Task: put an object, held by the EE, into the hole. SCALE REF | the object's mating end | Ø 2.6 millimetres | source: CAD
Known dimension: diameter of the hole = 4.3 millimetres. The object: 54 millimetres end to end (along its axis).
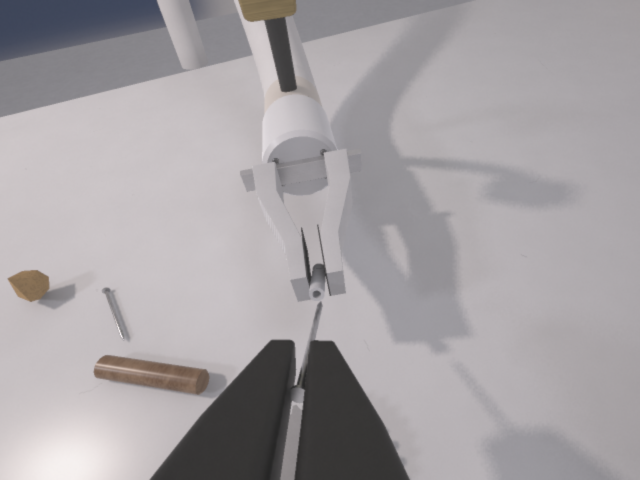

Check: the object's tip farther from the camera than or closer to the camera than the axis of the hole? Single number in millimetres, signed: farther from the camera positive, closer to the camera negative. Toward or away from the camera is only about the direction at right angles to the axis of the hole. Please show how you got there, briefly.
Leading end at (321, 301), hole at (316, 294)
Gap along the axis ≈ 5.6 mm
Pushed straight in, it lands at (321, 294)
Its miss has a component of 0.1 px farther from the camera
Scale that way ≈ 1.82 px/mm
Offset = 0.1 / 1.82 = 0.1 mm
Final answer: 0.1

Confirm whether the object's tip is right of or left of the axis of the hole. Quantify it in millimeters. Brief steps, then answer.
Leading end at (321, 301), hole at (316, 294)
Gap along the axis ≈ 5.6 mm
Pushed straight in, it lands at (321, 294)
Its miss has a component of 4.8 px right
Scale that way ≈ 2.1 px/mm
Offset = 4.8 / 2.1 = 2.3 mm
Final answer: Right, 2.3 mm

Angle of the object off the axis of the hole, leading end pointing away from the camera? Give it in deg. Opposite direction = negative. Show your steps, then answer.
Leading end at (321, 301)
50 mm back along its center line: (300, 384)
If it were straight, that would be at (314, 392)
The difference has a component of 5.9 px closer to the camera
At about 2.47 px/mm, that's 5.9 / 2.47 = 2.4 mm
Its rear end leans asin(2.4 / 50) = 3° that way, so its leading end points farther from the camera
Final answer: 3

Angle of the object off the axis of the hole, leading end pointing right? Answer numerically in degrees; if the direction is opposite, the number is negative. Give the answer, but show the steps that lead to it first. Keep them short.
Leading end at (321, 301)
50 mm back along its center line: (300, 384)
If it were straight, that would be at (314, 392)
The difference has a component of 14.2 px left
At about 3.27 px/mm, that's 14.2 / 3.27 = 4.3 mm
Its rear end leans asin(4.3 / 50) = 5° that way, so its leading end points right
Final answer: 5
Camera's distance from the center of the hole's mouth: 14.9 cm
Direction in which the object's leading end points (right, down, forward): [0.12, -0.30, 0.94]
